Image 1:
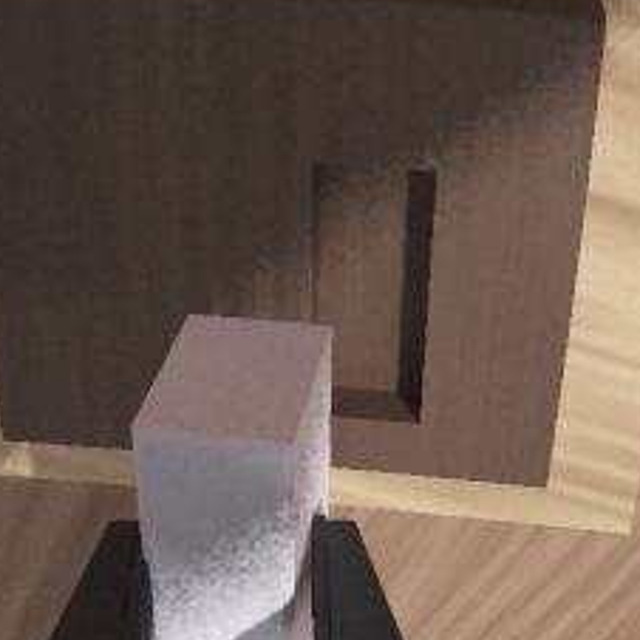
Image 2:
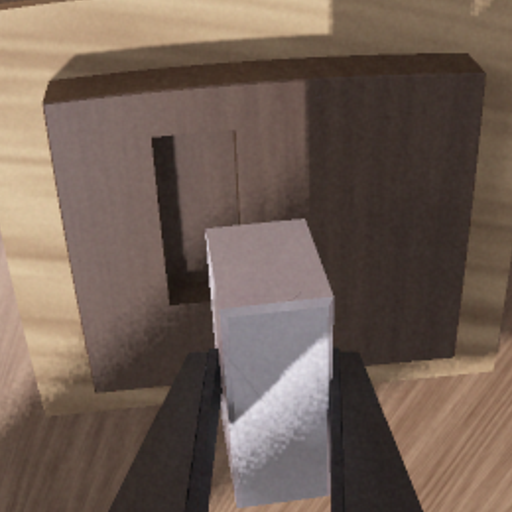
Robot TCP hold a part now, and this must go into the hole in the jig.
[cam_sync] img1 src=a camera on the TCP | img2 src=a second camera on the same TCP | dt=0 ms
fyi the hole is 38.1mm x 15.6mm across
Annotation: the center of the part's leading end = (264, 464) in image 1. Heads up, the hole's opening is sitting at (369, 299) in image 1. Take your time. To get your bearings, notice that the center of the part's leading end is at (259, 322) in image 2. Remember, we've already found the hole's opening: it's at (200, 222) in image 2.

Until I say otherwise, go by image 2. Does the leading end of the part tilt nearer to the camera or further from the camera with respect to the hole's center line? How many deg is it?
0°
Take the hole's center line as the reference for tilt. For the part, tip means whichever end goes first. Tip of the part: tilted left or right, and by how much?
Left by 2°
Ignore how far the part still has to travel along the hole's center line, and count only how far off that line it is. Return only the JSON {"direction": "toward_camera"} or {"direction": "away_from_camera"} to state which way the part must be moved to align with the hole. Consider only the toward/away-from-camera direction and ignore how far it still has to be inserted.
{"direction": "away_from_camera"}
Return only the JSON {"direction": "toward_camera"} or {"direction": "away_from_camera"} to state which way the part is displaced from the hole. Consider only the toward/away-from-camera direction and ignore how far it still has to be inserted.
{"direction": "toward_camera"}
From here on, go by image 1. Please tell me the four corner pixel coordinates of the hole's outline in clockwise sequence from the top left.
(312, 162), (436, 171), (420, 424), (310, 414)
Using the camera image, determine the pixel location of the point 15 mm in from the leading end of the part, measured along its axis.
(234, 549)
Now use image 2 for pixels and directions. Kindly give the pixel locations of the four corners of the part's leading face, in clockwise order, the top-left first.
(211, 230), (298, 221), (300, 401), (225, 411)
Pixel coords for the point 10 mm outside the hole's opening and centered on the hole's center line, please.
(202, 248)
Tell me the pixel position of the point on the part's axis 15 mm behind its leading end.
(273, 381)
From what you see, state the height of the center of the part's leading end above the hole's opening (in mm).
37.3
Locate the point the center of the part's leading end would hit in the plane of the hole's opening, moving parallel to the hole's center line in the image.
(239, 210)
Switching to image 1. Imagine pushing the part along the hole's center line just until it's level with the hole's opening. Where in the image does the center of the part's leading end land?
(311, 306)
